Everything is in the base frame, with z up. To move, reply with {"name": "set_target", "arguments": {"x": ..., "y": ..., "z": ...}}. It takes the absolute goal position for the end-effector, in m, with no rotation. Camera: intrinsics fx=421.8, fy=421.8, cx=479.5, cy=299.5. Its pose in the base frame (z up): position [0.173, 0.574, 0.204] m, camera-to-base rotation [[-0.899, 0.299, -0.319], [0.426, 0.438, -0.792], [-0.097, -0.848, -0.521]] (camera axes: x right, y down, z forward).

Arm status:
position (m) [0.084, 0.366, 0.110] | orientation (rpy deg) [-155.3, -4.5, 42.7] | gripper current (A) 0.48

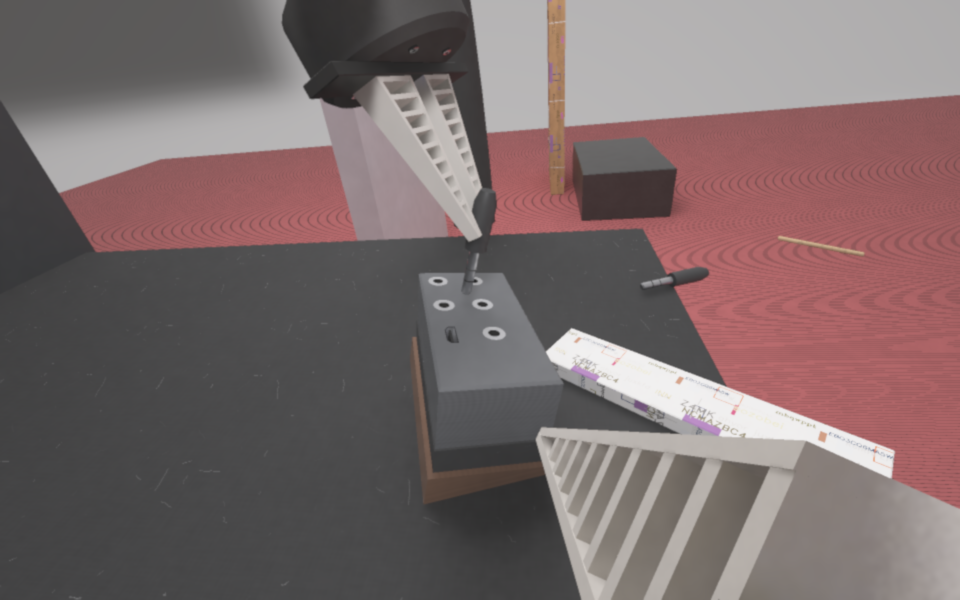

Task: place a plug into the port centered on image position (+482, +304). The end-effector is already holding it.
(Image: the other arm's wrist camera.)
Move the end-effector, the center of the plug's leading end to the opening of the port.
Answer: {"name": "set_target", "arguments": {"x": 0.077, "y": 0.375, "z": 0.104}}
